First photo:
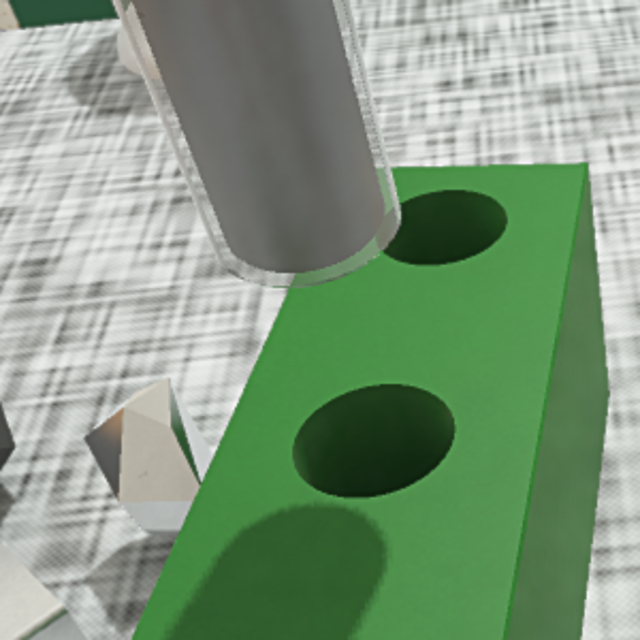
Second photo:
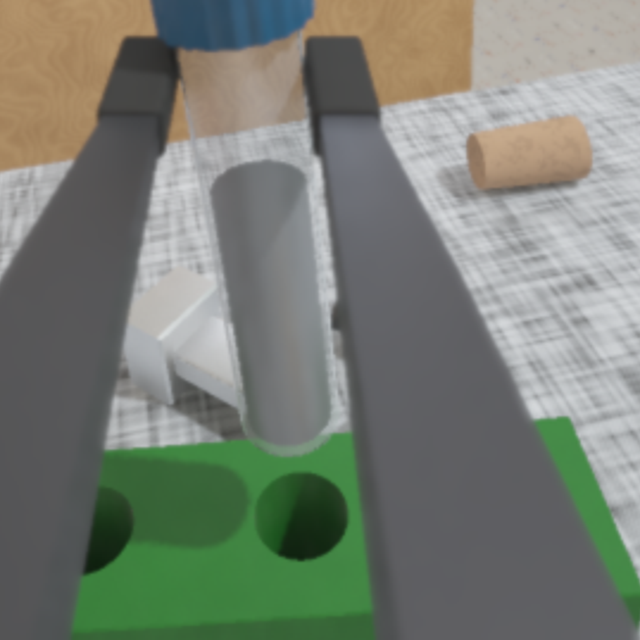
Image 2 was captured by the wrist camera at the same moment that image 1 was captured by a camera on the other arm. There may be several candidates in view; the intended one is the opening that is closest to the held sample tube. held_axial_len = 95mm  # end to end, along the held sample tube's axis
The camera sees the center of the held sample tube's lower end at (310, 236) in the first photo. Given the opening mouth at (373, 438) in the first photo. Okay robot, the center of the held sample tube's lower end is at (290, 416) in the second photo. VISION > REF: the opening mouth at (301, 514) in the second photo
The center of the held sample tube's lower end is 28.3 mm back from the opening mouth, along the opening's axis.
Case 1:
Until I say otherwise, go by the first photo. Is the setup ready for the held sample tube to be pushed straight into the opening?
Yes. It's lined up and straight, so slide it straight in.
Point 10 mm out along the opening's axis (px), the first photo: (354, 374)
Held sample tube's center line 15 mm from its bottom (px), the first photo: (265, 96)
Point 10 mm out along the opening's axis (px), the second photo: (297, 481)
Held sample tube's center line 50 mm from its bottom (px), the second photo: (260, 200)
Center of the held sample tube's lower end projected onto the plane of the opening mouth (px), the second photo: (300, 514)
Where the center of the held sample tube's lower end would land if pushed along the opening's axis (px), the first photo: (373, 439)
